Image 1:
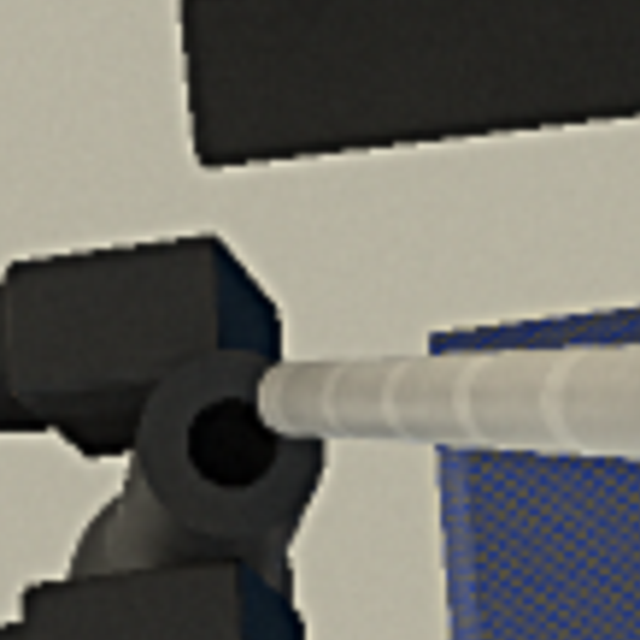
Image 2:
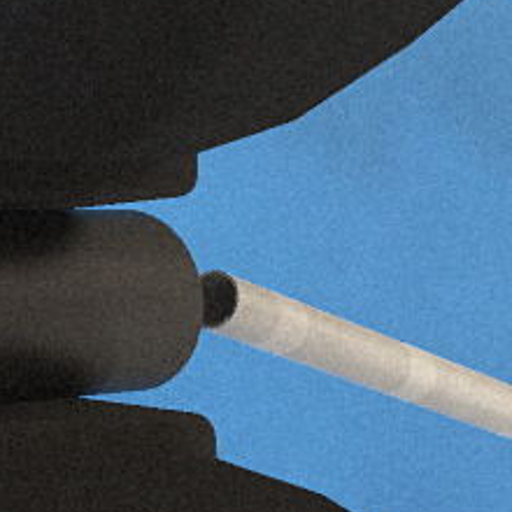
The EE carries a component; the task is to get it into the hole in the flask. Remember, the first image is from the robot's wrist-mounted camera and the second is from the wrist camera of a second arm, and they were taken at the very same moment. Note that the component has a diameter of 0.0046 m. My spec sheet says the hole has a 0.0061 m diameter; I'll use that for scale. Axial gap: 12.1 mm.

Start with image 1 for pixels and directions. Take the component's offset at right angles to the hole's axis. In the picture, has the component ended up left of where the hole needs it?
No
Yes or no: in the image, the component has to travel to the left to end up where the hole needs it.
Yes
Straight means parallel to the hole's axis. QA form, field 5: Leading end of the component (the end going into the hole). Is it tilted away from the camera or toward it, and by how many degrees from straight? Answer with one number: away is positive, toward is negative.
13°
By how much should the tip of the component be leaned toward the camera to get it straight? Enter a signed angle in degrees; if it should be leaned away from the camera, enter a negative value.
13°
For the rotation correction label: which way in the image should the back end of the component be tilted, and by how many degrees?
Left, 9°
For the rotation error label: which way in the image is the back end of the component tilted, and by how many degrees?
Right, 9°
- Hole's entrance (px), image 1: [232, 443]
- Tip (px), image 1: [292, 398]
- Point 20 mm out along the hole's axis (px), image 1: [262, 360]
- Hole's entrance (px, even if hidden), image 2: [128, 299]
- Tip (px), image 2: [211, 299]
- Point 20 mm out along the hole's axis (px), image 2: [309, 291]
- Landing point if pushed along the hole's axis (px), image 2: [98, 305]
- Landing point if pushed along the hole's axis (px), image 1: [273, 446]
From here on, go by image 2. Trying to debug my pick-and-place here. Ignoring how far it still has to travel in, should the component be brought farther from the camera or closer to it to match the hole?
Closer
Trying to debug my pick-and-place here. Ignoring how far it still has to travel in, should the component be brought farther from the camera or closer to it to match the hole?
Closer
